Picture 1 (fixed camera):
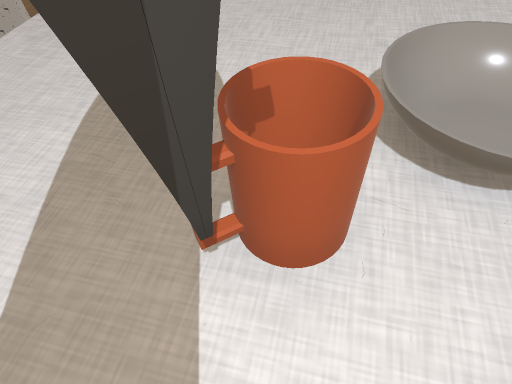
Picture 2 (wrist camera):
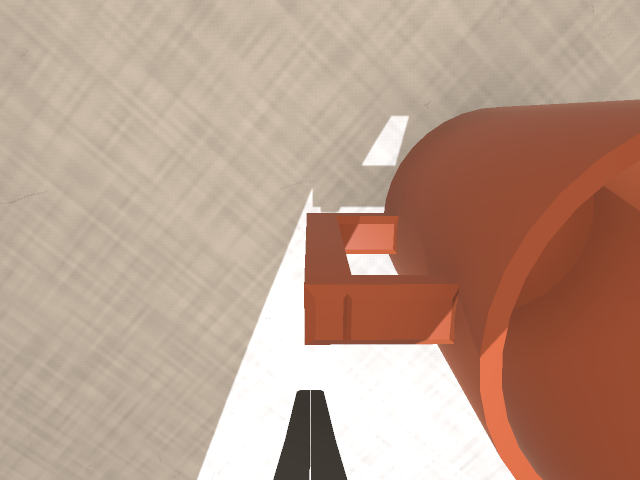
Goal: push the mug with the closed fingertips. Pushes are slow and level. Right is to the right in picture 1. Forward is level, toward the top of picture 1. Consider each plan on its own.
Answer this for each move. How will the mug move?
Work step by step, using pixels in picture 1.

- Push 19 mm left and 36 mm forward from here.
Center of mass: (285, 180)
Path: (204, 233) to (174, 174)
Looking along the push, its line passes 59 mm left of the center of mass.
Pushing on the left turns it clockwise.
Answer: It slides, and turns clockwise by about 20° (seen from above).

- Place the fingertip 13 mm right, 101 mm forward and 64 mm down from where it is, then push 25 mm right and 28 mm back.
Center of mass: (285, 180)
Path: (247, 168) to (280, 194)
Looking along the push, its line passes 13 mm left of the center of mass.
Pushing on the left turns it clockwise.
Answer: It slides, and turns clockwise by about 10° (seen from above).
